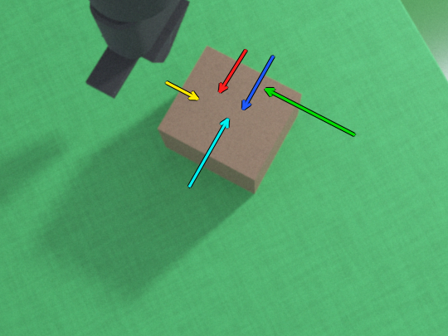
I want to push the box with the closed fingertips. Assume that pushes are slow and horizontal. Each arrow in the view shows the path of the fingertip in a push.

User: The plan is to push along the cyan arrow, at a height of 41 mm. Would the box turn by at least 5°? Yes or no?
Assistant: No
